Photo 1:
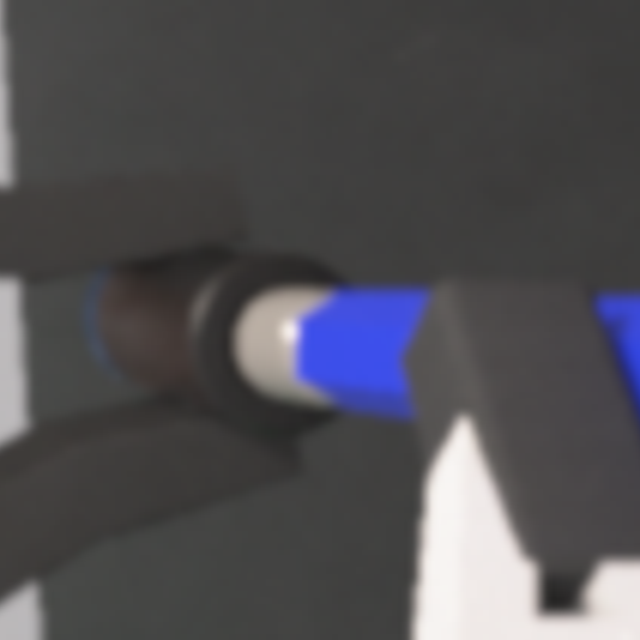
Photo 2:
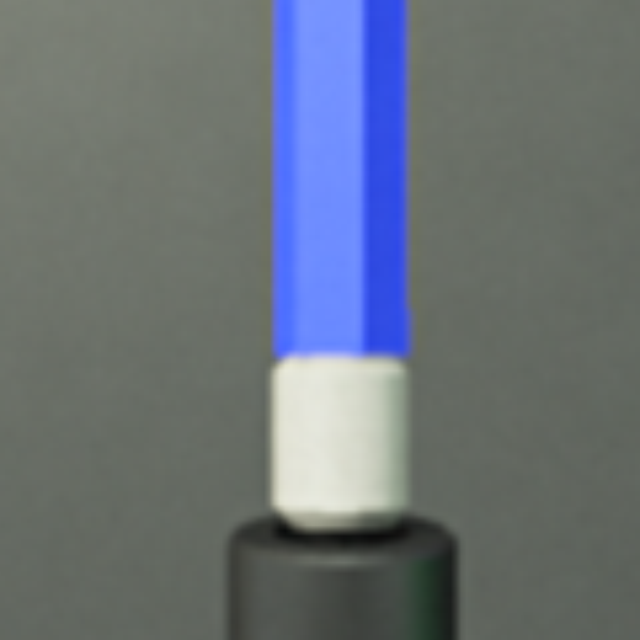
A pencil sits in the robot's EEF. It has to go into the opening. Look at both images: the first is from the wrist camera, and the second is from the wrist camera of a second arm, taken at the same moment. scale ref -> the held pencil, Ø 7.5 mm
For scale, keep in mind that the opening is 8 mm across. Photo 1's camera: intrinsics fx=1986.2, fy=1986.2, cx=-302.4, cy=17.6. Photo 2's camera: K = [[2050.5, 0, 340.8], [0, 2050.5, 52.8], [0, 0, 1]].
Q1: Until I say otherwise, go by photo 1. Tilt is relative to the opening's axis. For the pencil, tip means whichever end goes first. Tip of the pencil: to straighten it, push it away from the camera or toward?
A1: Away
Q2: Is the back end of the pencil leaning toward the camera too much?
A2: No
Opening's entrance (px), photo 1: (282, 343)
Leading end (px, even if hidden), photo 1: (282, 344)
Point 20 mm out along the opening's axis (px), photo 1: (382, 366)
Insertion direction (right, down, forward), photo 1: [-0.01, 0.10, 1.00]
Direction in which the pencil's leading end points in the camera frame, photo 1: [-0.13, 0.12, 0.98]
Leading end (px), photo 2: (341, 523)
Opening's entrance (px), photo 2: (342, 532)
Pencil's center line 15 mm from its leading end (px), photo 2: (341, 254)
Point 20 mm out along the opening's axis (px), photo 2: (343, 174)
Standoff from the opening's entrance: 0.5 mm
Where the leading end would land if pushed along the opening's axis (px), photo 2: (341, 532)
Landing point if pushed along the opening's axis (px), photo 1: (280, 343)
